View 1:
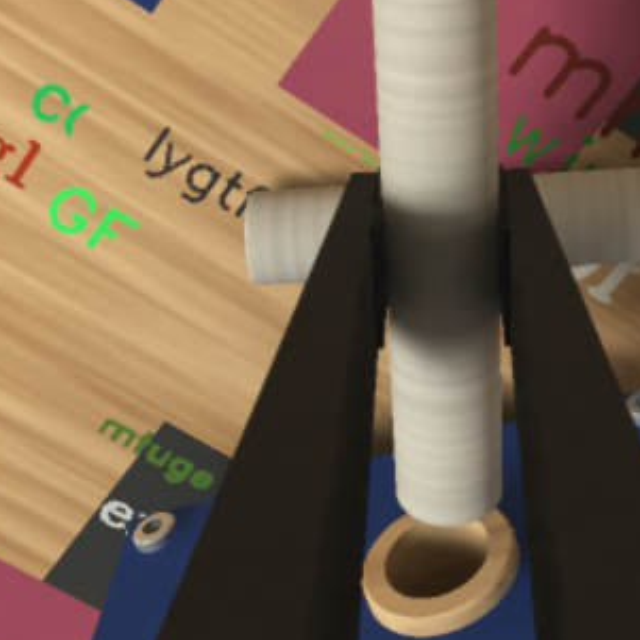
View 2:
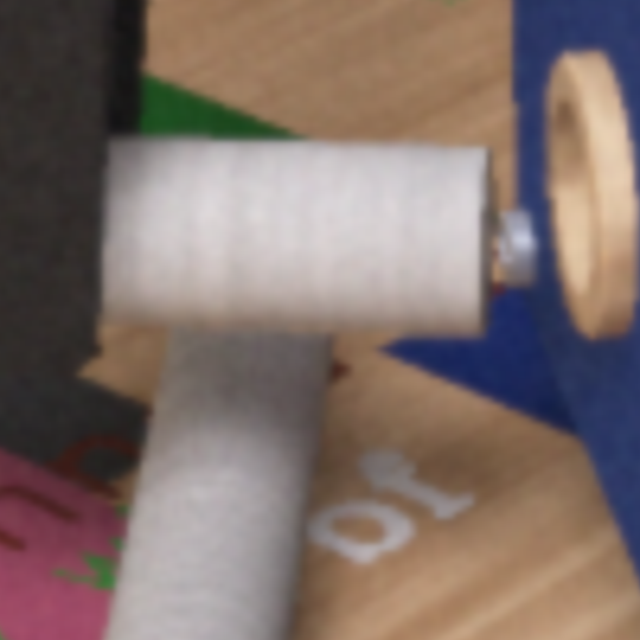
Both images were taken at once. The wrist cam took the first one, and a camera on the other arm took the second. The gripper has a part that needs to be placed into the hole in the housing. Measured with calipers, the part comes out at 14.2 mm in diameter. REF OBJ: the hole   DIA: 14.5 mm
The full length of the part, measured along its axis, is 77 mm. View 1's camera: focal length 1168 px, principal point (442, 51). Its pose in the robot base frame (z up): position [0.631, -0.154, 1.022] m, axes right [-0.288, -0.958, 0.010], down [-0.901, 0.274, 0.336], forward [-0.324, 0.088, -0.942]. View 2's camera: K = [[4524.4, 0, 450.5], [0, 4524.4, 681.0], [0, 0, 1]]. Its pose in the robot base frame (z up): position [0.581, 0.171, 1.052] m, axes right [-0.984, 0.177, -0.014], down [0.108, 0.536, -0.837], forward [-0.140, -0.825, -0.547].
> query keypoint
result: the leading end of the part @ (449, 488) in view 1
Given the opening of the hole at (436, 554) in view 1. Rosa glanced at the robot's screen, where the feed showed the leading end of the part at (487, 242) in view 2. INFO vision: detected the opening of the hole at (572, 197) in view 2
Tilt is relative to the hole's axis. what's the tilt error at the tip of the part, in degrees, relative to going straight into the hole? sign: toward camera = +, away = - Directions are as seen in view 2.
+13°

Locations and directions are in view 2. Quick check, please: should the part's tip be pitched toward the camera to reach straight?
No

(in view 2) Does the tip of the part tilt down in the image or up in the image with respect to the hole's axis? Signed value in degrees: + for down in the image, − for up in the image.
7

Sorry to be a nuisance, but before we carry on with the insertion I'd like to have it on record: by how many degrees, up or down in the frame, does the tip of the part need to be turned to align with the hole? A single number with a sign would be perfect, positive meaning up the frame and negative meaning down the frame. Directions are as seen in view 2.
+7°

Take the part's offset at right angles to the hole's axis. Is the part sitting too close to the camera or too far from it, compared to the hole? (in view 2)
Too far

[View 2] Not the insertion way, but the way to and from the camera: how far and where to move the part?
5 mm closer to the camera

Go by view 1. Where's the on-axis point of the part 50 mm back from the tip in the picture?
(439, 145)

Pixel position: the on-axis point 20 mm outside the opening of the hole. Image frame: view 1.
(391, 433)

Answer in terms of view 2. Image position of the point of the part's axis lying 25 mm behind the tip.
(156, 232)

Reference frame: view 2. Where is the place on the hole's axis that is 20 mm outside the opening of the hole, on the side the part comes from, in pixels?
(303, 222)

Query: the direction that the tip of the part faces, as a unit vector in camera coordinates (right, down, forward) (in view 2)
[1.00, 0.04, -0.08]

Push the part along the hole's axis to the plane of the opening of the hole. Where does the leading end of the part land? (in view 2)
(562, 235)

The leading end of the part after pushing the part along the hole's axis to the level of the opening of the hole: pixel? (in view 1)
(461, 521)

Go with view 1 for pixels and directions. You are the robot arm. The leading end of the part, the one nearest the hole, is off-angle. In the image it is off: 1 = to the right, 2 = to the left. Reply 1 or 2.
2

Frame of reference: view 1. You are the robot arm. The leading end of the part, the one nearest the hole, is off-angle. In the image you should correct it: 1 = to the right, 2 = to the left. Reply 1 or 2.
1
